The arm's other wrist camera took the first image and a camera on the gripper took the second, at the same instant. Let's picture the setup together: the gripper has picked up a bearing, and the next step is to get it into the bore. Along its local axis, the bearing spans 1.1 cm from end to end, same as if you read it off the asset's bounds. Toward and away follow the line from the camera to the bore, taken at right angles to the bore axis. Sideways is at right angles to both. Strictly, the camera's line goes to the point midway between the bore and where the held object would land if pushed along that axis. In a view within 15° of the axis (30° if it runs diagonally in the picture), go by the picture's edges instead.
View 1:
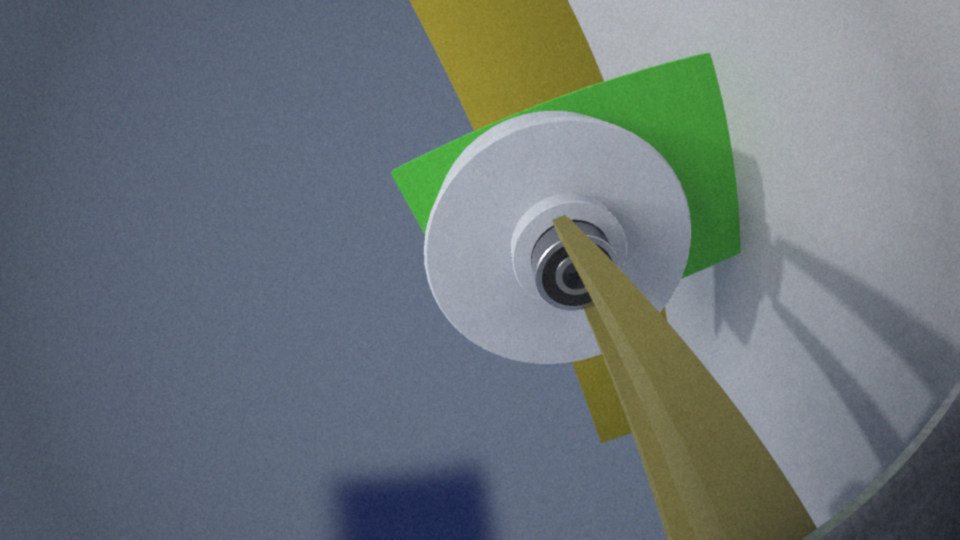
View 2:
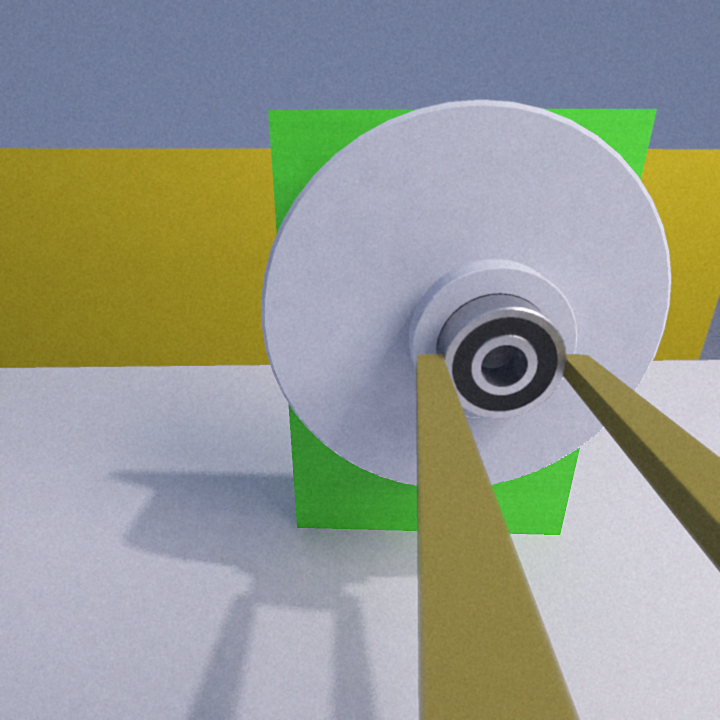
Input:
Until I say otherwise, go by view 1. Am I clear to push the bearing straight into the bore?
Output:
Yes. It's lined up and straight, so push it straight in.
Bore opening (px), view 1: x=571, y=258
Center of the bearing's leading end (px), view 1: x=571, y=259
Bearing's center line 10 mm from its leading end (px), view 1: x=578, y=274
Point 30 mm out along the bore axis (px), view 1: x=593, y=309
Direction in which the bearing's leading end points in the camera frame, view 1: [0.03, -0.49, 0.87]
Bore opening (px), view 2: x=493, y=348
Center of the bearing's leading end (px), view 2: x=493, y=348
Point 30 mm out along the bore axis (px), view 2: x=528, y=406
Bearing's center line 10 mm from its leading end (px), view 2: x=503, y=365
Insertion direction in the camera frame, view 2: [0.04, -0.40, 0.92]
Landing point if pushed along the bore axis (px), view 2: x=493, y=347
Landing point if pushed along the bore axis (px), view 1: x=570, y=258
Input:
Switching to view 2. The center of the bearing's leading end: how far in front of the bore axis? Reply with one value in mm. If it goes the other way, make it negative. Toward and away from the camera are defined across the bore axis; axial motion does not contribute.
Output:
0.2
